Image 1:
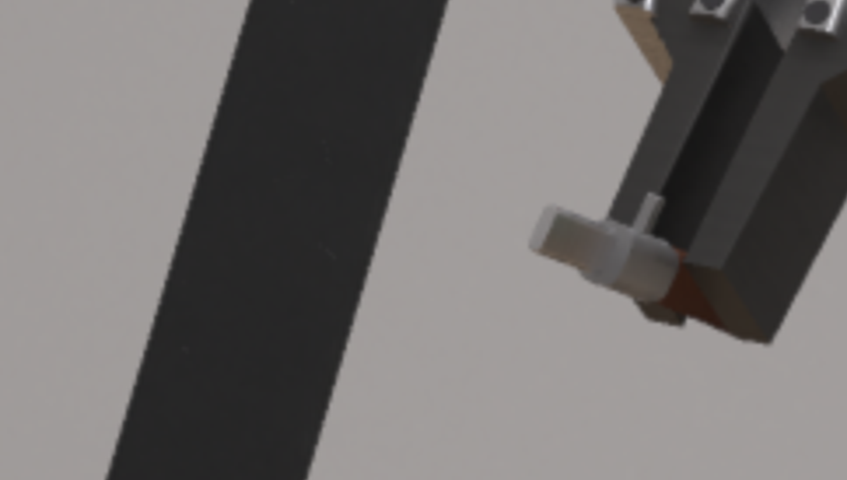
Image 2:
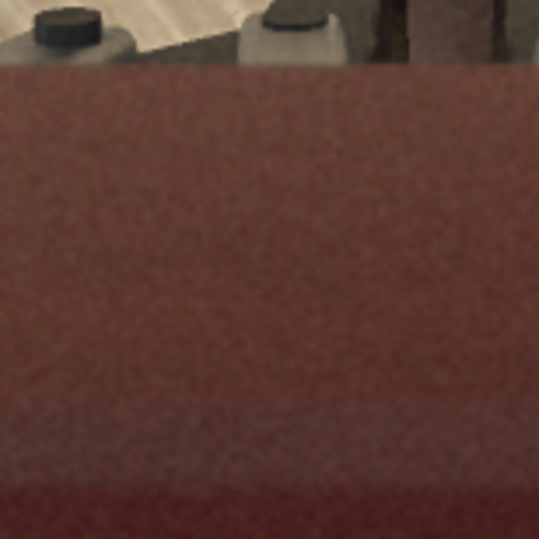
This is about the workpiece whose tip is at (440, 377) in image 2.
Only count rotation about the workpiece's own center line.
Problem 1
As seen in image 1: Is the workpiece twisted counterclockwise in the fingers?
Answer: no
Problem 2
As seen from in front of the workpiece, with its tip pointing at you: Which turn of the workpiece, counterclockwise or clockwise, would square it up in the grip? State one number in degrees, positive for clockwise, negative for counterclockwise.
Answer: -13
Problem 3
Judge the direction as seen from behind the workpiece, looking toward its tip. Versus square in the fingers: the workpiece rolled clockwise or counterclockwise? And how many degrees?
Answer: counterclockwise, 13 deg
